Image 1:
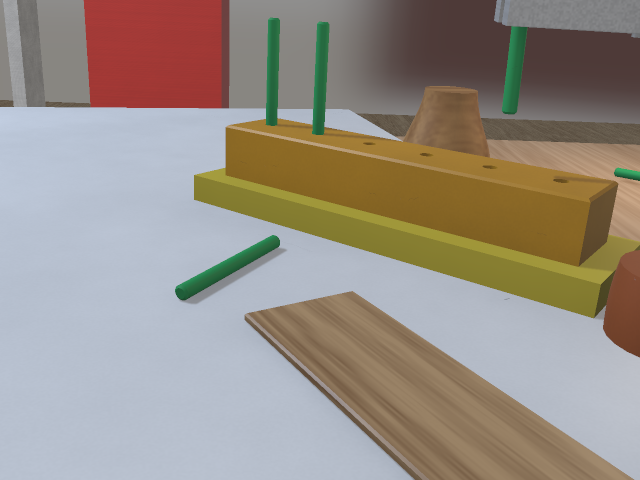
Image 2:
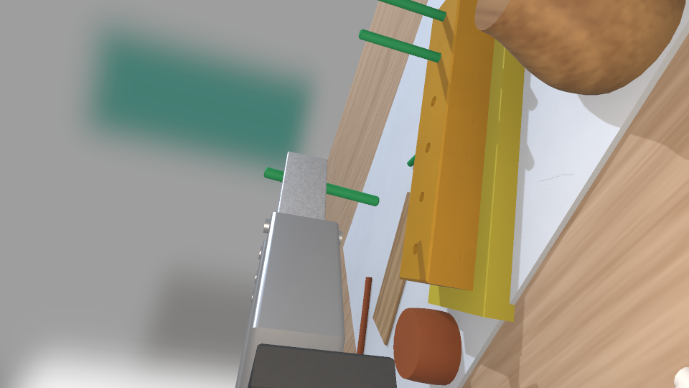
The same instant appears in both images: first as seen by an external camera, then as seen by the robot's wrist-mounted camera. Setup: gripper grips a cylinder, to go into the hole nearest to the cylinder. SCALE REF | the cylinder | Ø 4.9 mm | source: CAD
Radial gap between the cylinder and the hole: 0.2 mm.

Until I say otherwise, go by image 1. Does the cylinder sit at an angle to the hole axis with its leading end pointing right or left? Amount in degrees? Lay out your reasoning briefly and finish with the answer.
Leading end at (509, 113)
20 mm back along its center line: (516, 51)
If it were straight, that would be at (517, 51)
The difference has a component of 1.2 px left
At about 3.21 px/mm, that's 1.2 / 3.21 = 0.4 mm
Its back end leans asin(0.4 / 20) = 1° that way, so its leading end points right
=> 1° right
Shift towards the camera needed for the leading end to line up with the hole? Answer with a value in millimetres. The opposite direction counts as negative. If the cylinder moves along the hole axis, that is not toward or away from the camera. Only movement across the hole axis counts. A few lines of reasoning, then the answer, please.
Image 1: leading end at (509, 113), hole at (490, 167)
Image 2: leading end at (378, 201), hole at (421, 196)
Let g be the gap along the axis, d the offset away from image 1's camera, and s the offset to the right in image 1
s ≈ 3.8 mm
In image 1 it looks 18.0 mm out along the axis: 0.98 g + 0.22 d = 18.0
In image 2 it looks 6.8 mm across the axis (down is positive): -0.59 d + 0.81 s = 6.8
Solving: g = 19.8 mm, d = -6.3 mm
=> -6.3
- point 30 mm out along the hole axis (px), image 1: (501, 79)
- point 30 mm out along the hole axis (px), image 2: (362, 183)
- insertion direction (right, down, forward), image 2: [0.96, 0.21, 0.20]
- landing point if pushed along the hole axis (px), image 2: (416, 210)
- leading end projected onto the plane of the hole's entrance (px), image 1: (500, 172)
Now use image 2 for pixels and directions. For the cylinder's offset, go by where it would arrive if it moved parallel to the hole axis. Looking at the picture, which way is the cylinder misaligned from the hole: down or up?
Down
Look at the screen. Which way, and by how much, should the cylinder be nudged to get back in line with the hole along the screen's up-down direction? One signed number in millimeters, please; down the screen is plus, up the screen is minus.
-6.7 mm
